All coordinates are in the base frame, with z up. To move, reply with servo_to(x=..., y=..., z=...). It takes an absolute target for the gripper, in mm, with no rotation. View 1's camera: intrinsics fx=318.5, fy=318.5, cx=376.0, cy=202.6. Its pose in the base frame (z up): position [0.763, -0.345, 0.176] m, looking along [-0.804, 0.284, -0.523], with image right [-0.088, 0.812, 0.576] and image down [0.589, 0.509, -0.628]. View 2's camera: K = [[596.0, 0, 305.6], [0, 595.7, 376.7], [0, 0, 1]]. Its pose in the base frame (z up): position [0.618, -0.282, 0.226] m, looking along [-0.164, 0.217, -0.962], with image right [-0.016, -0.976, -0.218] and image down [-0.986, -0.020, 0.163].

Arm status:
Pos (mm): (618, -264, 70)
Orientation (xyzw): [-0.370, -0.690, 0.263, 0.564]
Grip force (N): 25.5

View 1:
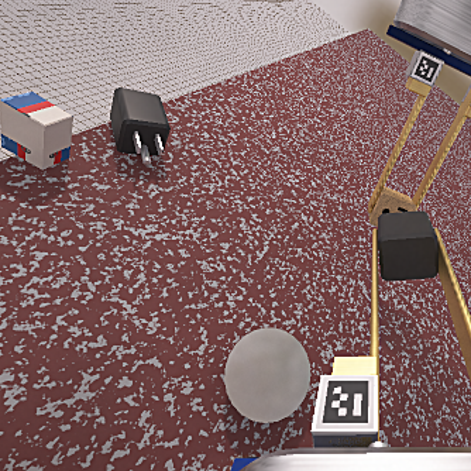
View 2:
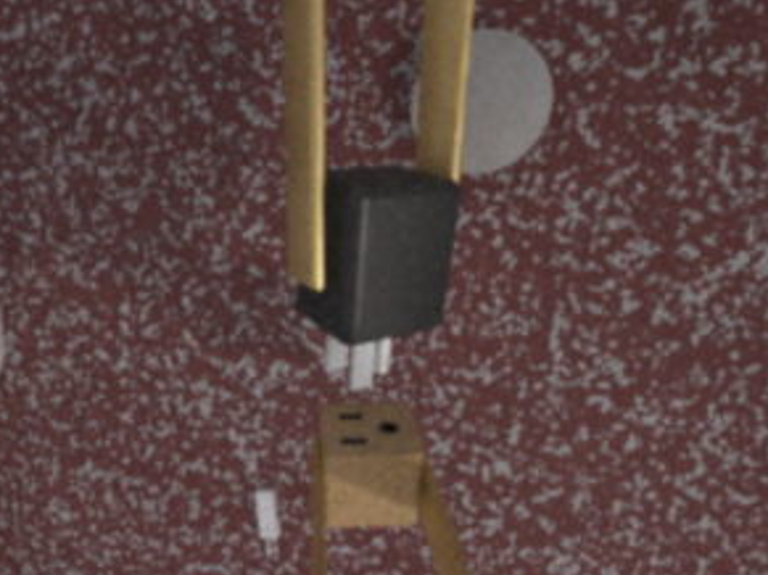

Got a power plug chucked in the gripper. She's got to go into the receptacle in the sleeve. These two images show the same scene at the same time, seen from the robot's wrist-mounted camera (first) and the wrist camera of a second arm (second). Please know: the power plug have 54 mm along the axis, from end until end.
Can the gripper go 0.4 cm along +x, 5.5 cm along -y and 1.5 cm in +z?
servo_to(x=622, y=-319, z=85)
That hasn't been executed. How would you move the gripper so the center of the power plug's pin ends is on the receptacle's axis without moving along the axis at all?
servo_to(x=619, y=-266, z=67)
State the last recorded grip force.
25.5 N
